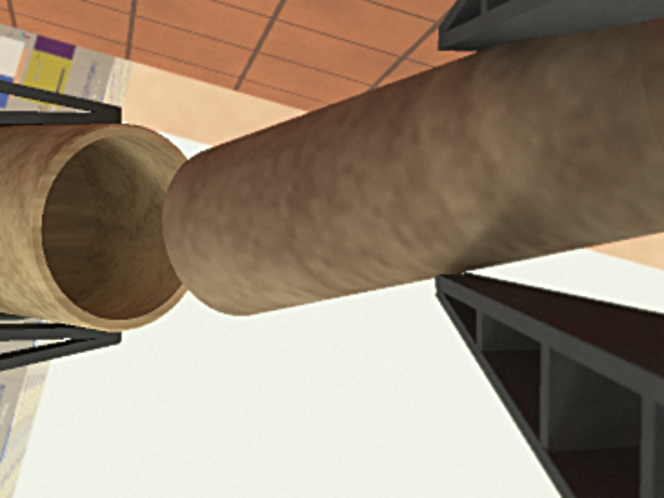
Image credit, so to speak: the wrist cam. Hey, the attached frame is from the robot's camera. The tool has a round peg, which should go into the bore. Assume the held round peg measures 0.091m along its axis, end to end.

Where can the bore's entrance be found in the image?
(125, 227)
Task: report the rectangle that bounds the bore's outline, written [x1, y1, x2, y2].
[42, 135, 199, 320]
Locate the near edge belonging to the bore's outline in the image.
(41, 221)
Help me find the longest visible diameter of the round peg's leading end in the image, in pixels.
146 px
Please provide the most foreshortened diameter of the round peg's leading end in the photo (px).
115 px
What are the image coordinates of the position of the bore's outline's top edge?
(132, 135)
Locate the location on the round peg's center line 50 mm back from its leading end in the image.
(457, 169)
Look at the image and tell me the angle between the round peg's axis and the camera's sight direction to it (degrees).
39 degrees
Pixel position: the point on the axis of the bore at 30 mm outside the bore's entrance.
(237, 236)
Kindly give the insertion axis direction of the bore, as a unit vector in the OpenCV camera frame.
[-0.74, -0.04, 0.68]
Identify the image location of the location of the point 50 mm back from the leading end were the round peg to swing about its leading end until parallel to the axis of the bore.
(462, 250)
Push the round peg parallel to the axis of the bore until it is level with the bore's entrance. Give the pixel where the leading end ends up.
(153, 227)
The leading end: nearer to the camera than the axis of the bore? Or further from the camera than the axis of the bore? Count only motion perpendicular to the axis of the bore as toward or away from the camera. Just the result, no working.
further
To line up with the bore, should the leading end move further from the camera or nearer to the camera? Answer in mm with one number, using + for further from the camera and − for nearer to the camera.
-5.6
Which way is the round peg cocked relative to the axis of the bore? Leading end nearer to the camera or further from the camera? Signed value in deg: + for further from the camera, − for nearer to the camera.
1
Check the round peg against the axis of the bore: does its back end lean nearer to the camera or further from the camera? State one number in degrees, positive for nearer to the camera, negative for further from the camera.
1
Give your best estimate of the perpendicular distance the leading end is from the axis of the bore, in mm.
5.6 mm
